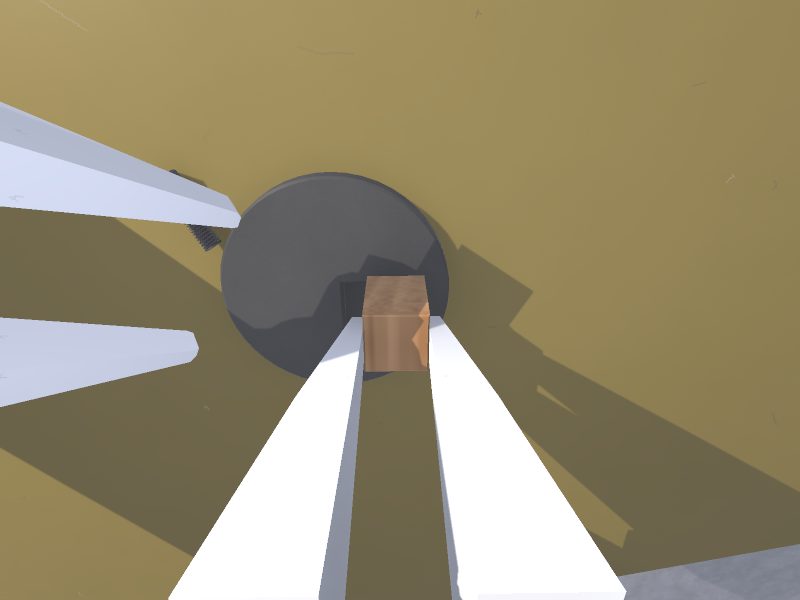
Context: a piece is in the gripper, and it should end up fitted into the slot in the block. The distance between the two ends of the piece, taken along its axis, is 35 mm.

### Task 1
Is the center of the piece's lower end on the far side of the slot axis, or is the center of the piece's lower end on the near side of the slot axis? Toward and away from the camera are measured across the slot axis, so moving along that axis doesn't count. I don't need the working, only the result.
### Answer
Near side
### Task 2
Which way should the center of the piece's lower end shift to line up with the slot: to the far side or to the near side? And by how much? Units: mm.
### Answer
6 mm to the far side
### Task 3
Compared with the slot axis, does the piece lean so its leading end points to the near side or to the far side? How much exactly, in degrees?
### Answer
0.0°
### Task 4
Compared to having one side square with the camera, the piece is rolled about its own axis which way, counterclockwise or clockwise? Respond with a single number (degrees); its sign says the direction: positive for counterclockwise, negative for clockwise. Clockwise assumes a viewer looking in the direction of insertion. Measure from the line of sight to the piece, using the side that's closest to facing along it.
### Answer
0.0
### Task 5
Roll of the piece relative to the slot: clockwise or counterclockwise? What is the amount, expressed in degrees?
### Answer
0.2° counterclockwise
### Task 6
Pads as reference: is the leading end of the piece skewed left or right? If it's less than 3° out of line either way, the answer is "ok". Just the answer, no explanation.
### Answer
ok
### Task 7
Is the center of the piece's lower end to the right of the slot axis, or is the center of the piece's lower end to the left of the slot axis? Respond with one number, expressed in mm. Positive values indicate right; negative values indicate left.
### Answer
9
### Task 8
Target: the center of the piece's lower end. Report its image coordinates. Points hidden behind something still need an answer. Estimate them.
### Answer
(395, 300)
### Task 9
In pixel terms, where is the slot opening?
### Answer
(373, 310)
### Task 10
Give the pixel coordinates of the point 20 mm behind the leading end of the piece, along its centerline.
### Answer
(396, 324)
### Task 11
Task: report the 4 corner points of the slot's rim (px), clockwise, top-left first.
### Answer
(342, 284), (402, 283), (402, 335), (346, 335)
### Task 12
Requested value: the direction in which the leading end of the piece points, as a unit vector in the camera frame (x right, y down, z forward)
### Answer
[-0.01, -0.44, 0.90]
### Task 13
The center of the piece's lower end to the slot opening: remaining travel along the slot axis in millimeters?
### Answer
1 mm
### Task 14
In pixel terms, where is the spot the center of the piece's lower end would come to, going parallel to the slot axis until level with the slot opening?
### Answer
(395, 299)
